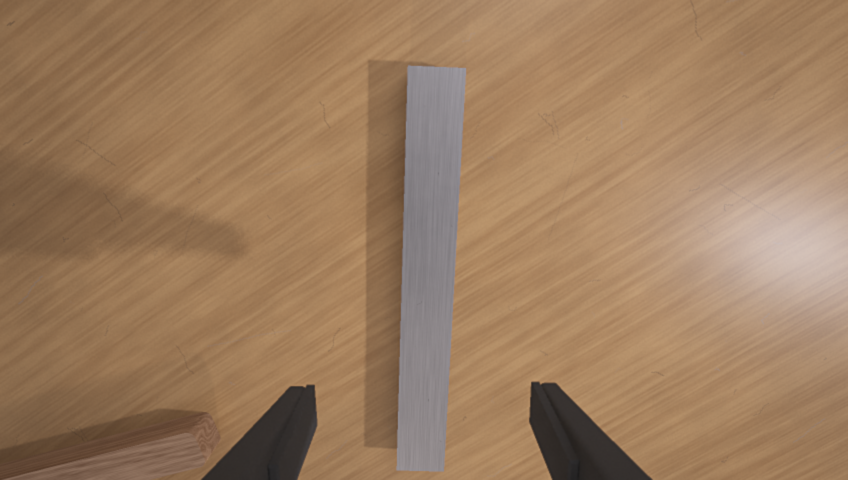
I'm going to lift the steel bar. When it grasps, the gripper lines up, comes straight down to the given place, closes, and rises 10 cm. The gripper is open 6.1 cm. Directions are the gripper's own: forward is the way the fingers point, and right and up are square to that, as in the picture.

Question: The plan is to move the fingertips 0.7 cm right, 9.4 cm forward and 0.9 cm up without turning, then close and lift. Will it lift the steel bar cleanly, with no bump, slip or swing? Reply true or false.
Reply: true

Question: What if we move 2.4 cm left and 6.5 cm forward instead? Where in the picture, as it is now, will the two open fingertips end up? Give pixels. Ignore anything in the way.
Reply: (297, 317) and (436, 315)

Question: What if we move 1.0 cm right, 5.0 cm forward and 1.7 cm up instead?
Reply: (369, 289) and (524, 287)
